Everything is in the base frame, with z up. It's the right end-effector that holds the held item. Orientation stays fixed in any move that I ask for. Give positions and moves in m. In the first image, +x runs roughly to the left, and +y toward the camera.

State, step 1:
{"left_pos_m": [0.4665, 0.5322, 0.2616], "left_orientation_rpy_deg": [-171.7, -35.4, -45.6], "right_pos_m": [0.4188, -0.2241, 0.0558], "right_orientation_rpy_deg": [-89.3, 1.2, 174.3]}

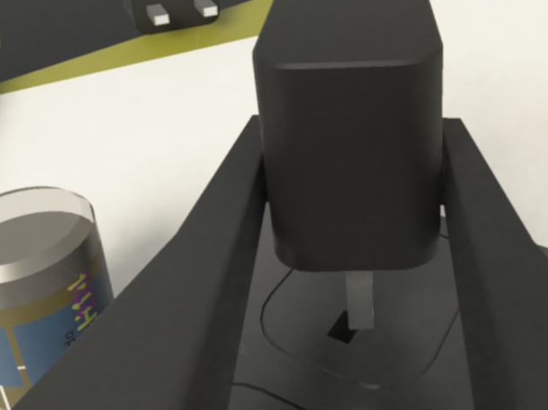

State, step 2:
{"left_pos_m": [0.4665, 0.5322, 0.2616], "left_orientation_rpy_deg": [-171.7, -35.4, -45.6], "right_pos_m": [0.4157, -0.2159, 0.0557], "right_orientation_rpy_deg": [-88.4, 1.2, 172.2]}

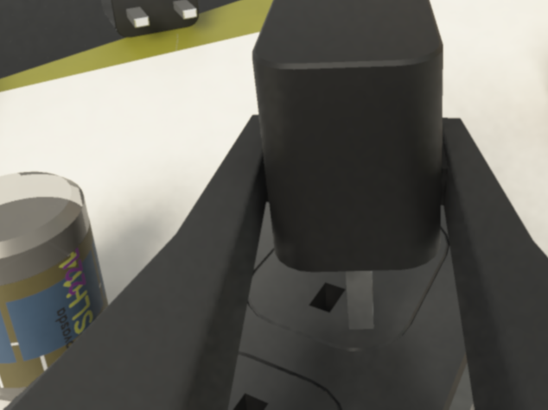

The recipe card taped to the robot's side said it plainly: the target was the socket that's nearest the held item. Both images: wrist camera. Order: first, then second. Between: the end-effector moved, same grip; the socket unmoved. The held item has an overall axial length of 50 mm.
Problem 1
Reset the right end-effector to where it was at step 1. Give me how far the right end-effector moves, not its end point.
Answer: [0.0031, -0.0082, 0.0001]
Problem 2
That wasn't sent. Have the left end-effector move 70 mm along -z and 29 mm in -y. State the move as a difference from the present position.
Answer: [0.0000, -0.0290, -0.0700]
